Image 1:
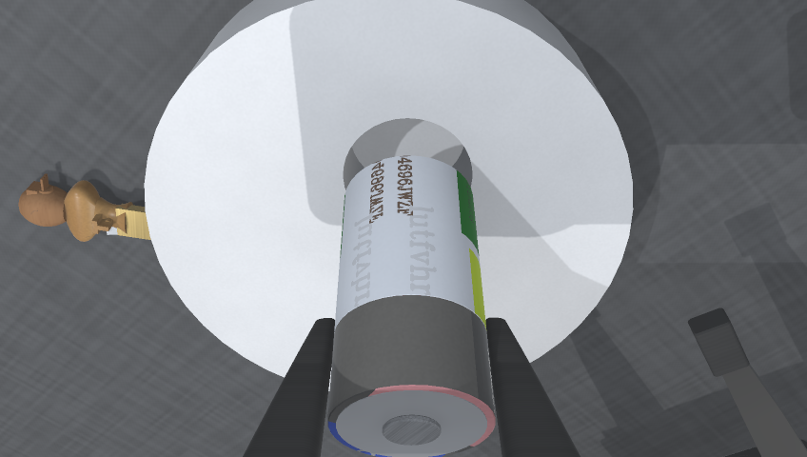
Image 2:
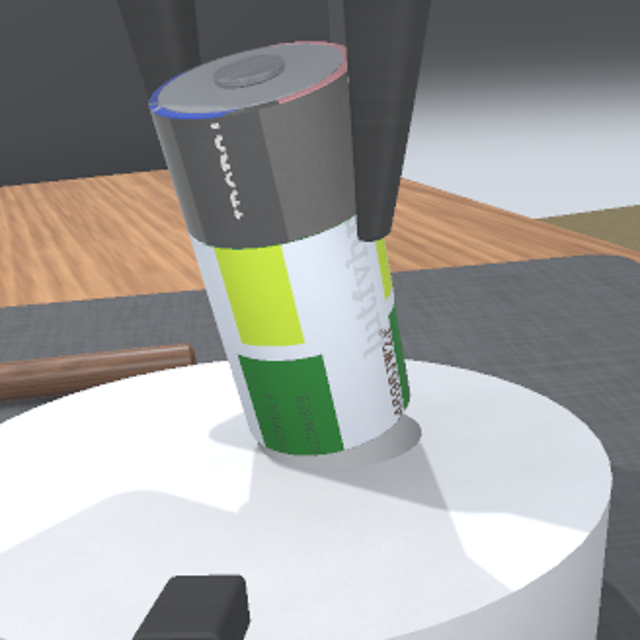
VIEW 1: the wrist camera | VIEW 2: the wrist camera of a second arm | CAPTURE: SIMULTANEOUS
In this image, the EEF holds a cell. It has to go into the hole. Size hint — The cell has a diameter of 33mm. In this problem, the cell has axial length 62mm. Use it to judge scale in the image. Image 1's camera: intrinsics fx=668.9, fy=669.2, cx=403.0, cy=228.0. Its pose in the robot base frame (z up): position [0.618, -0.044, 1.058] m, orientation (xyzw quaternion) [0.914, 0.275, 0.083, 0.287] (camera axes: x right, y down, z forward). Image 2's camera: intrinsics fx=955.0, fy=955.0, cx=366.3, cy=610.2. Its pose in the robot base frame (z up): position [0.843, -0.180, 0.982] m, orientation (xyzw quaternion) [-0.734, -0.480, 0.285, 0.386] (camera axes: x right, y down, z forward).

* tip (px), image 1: (408, 202)
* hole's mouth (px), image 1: (407, 177)
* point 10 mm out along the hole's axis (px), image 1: (407, 197)
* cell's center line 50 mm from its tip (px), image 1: (410, 377)
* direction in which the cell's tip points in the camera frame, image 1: [0.00, -0.75, 0.66]
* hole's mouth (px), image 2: (339, 434)
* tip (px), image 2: (329, 407)
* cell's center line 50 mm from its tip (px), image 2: (267, 148)
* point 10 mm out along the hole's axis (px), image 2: (336, 388)
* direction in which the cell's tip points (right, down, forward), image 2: [0.17, 0.70, 0.69]
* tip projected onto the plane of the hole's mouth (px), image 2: (331, 440)
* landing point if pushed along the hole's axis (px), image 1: (408, 187)
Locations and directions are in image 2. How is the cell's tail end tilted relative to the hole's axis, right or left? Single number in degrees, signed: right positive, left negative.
-8.0
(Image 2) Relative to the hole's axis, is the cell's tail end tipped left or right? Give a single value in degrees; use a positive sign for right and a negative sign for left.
-8.0
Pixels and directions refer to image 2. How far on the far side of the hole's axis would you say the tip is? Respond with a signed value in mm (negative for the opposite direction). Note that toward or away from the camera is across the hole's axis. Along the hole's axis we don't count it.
-2.7
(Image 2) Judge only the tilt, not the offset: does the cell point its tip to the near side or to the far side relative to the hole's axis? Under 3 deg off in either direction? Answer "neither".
far side
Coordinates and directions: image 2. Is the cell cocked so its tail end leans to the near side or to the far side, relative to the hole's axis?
near side
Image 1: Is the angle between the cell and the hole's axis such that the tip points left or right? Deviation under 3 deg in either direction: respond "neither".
neither
